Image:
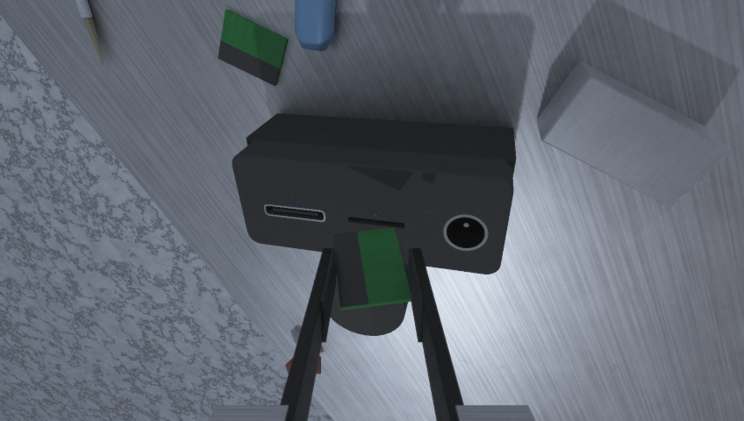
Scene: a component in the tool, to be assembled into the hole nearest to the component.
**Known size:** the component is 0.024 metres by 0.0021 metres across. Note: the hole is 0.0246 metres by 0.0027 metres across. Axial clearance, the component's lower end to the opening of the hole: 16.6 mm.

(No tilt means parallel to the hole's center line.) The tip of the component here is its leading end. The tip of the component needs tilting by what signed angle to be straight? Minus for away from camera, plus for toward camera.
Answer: -6°
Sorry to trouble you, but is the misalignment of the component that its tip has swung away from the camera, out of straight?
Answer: No
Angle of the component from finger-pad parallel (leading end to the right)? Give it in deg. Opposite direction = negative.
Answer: -8
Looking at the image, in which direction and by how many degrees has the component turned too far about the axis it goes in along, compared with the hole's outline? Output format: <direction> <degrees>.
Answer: clockwise 3
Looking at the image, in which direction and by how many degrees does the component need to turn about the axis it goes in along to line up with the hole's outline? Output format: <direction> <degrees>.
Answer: counterclockwise 3
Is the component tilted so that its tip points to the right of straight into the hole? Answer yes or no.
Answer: no
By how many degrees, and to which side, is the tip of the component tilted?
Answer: 26° to the left
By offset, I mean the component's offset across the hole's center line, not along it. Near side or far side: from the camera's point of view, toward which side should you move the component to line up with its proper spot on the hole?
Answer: Far side
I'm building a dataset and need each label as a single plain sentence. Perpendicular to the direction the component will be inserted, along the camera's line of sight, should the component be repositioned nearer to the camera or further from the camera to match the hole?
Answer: It should be repositioned further from the camera.
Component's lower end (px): (363, 232)
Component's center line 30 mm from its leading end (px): (375, 299)
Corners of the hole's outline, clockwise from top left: (348, 216), (404, 223), (404, 228), (348, 221)
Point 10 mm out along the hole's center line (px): (370, 236)
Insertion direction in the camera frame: [0.24, -0.52, 0.82]
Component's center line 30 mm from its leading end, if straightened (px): (339, 284)
